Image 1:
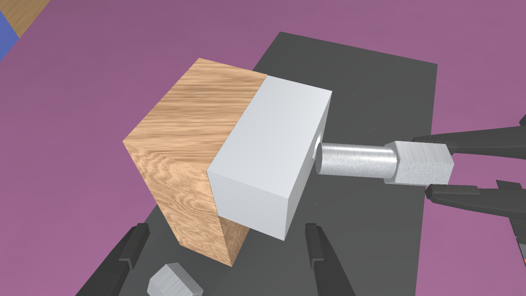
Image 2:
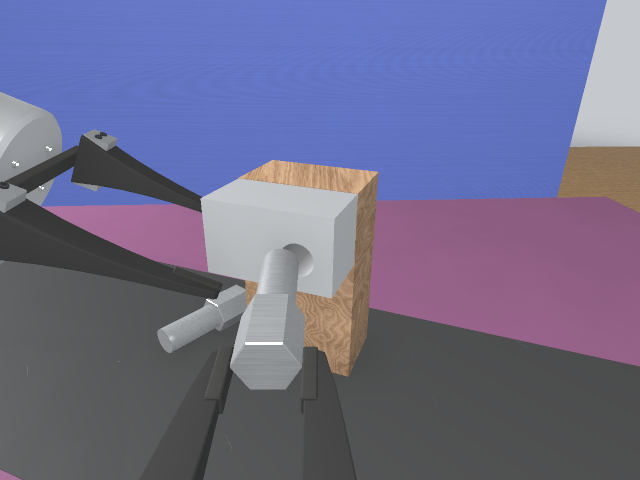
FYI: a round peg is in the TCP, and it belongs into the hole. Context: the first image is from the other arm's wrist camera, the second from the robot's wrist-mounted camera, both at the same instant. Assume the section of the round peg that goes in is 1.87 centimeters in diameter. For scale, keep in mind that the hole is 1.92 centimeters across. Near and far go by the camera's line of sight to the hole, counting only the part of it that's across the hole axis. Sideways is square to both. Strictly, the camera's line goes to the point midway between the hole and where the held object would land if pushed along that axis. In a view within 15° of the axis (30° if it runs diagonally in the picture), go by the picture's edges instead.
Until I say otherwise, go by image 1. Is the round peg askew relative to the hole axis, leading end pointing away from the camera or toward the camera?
Toward

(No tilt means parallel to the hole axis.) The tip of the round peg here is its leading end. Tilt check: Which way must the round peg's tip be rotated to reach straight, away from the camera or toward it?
The tip must be rotated 17° away from the camera.

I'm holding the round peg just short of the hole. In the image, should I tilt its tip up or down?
Up

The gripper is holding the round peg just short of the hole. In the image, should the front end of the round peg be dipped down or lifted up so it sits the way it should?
up

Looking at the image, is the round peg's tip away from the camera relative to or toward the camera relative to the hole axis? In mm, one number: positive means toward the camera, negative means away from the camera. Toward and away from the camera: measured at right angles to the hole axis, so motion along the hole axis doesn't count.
3.1

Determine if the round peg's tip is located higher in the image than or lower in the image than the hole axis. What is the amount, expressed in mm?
Lower, 6.9 mm

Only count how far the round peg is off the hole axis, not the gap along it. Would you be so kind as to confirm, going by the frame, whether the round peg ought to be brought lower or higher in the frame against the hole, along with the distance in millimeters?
Higher, 6.9 mm
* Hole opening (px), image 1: (316, 145)
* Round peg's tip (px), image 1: (318, 158)
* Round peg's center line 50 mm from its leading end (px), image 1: (402, 163)
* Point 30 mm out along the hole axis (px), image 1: (367, 160)
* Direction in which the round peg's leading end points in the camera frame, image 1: [-1.00, -0.06, -0.03]
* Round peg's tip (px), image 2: (281, 264)
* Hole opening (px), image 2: (296, 260)
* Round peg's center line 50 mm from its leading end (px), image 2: (271, 327)
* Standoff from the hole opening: 3.5 mm
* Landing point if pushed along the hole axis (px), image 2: (283, 261)
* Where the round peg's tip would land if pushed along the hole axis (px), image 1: (313, 156)
